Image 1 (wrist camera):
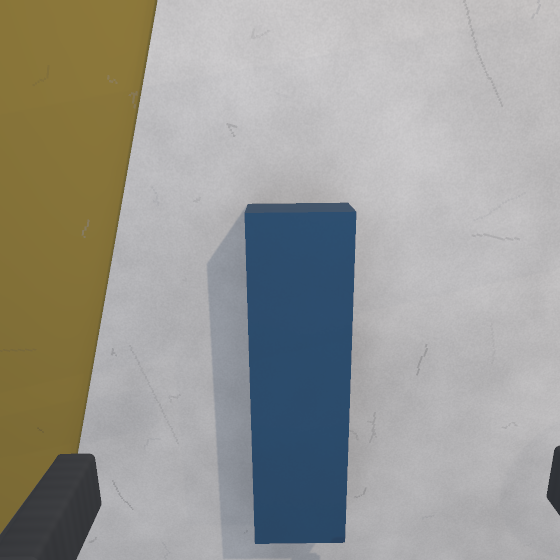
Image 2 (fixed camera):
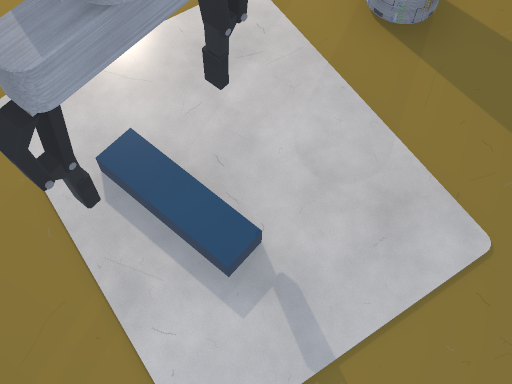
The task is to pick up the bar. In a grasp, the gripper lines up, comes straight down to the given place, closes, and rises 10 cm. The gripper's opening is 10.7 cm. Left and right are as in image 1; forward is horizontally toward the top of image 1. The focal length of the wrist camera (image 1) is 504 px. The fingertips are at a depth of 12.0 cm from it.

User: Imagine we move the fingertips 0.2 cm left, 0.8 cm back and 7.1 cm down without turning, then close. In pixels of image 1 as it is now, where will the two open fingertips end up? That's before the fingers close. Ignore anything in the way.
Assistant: [158, 370] and [442, 365]

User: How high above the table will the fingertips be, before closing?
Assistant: 0.8 cm

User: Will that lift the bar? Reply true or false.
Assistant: true

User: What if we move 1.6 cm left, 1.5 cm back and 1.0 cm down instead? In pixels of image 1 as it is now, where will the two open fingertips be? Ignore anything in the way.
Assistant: [58, 504] and [462, 497]

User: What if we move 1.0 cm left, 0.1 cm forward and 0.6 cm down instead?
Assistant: [68, 459] and [498, 452]

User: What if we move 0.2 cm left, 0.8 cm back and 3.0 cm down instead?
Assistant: [128, 434] and [487, 428]
